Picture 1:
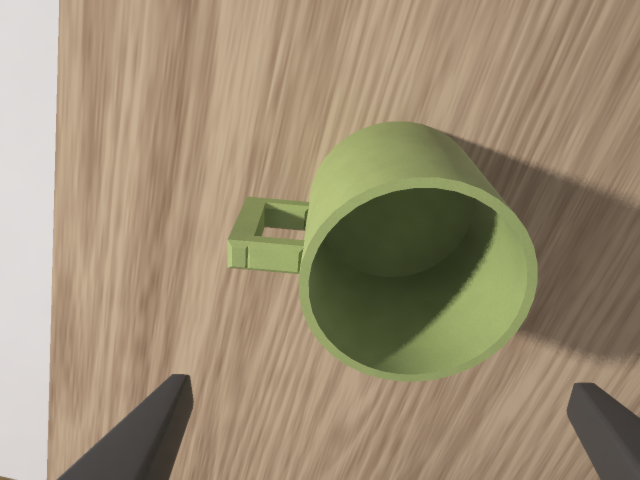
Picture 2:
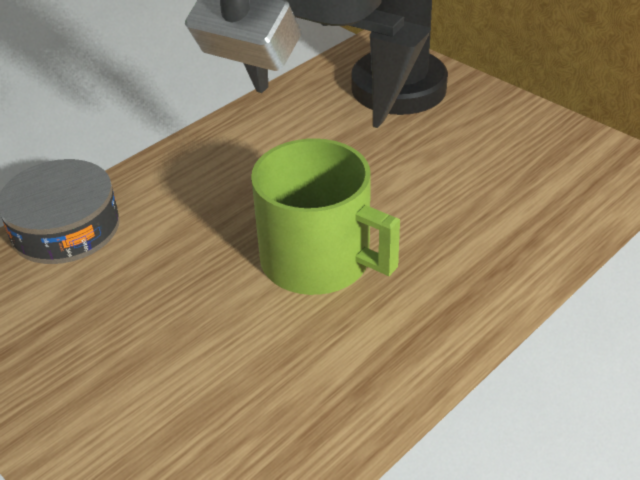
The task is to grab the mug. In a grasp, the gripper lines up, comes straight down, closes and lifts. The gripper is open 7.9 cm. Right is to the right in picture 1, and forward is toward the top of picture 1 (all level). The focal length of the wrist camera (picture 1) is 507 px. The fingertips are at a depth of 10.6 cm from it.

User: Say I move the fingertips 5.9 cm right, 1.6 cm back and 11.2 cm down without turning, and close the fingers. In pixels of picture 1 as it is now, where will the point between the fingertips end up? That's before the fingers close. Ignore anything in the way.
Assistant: (498, 236)

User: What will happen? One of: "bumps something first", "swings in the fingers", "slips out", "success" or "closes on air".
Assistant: success

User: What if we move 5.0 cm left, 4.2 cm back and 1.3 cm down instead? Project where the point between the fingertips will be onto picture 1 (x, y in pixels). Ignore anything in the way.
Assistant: (182, 474)
